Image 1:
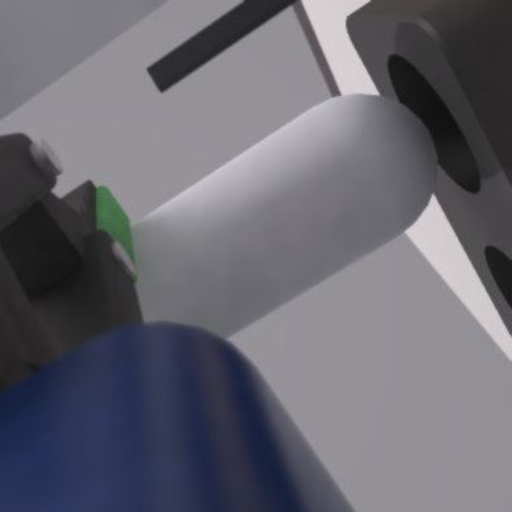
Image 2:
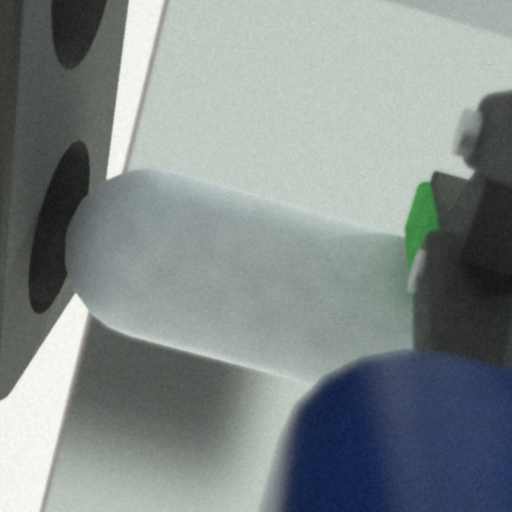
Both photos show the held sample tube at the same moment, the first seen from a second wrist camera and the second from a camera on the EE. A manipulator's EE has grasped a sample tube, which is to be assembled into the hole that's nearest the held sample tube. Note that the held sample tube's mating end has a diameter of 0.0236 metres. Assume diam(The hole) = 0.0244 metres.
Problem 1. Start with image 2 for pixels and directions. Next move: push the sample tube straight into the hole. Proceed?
Yes. It's lined up and straight, so slide it straight in.
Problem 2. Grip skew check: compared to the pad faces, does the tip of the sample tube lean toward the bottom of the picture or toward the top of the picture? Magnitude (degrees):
Up, 0.1°
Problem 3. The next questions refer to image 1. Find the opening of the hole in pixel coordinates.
[432, 124]
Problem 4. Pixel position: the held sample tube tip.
[423, 129]
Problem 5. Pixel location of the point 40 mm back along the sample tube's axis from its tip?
[194, 272]
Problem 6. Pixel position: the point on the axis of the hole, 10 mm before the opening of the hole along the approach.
[371, 162]
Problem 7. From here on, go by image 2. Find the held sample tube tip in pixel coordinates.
[71, 231]
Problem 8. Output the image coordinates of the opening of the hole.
[61, 228]
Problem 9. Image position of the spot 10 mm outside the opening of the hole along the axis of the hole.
[133, 247]
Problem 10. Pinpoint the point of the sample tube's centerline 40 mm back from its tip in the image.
[352, 308]
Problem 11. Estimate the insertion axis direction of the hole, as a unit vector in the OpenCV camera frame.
[-0.96, -0.25, -0.10]
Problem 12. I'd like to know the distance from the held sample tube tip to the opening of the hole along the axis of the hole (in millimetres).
1 mm
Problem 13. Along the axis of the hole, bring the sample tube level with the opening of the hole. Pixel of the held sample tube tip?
[61, 228]
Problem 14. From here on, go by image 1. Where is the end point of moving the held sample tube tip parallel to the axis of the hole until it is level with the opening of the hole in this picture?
[432, 124]
